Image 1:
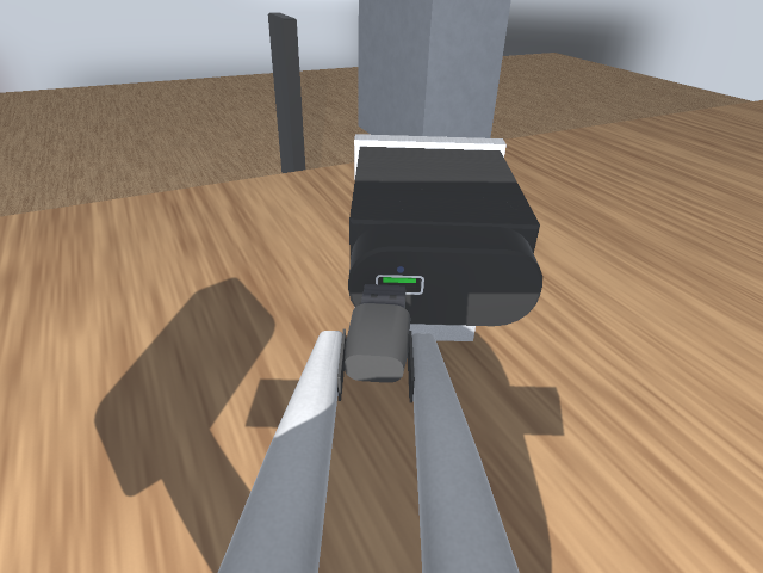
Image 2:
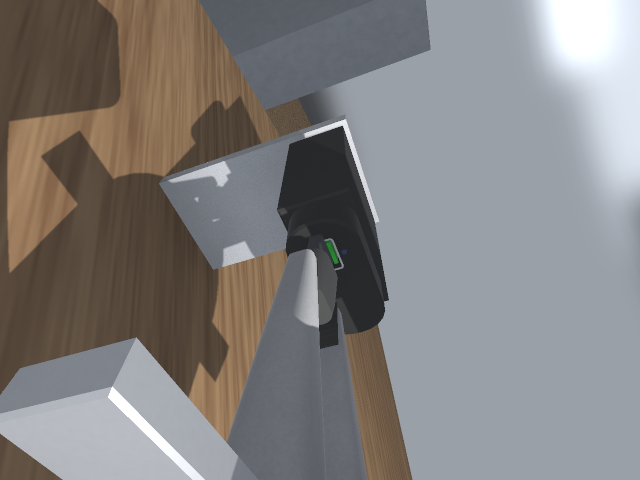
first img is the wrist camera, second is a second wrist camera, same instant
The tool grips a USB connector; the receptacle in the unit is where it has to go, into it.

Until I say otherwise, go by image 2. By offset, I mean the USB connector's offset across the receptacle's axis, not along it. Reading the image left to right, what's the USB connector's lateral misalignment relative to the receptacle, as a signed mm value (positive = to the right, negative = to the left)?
-2.9 mm

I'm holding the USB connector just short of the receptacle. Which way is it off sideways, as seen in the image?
Left.

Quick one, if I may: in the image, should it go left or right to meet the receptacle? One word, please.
right

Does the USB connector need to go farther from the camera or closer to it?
Farther from the camera, by 3.3 mm.

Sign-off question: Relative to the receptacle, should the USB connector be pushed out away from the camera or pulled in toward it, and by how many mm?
Out away from the camera, 3.3 mm

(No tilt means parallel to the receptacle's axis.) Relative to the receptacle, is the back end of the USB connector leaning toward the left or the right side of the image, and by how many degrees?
Toward the left side, 4 degrees

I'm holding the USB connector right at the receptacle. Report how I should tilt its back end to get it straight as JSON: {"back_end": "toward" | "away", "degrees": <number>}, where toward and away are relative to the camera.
{"back_end": "away", "degrees": 4}
